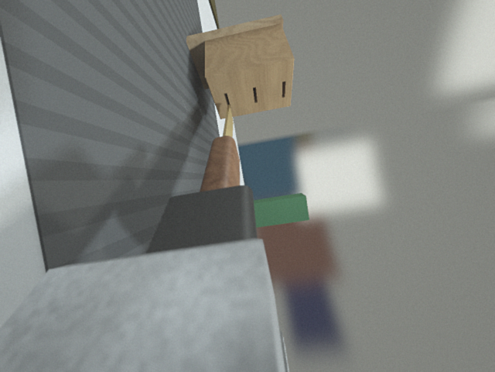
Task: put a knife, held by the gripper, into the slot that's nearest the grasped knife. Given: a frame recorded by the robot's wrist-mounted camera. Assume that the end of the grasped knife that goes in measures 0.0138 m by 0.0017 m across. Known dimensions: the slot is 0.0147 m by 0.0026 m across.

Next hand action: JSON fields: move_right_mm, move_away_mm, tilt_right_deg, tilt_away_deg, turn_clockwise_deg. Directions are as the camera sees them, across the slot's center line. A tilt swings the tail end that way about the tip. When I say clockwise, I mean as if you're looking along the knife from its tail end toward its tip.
{"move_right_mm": -2.0, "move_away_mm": -3.7, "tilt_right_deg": 4, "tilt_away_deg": 25, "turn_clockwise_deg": 0}
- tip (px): (230, 112)
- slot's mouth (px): (227, 101)
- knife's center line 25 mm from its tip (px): (229, 122)
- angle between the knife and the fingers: 0°
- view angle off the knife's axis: 16°
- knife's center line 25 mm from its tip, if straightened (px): (232, 134)
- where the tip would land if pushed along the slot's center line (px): (230, 104)
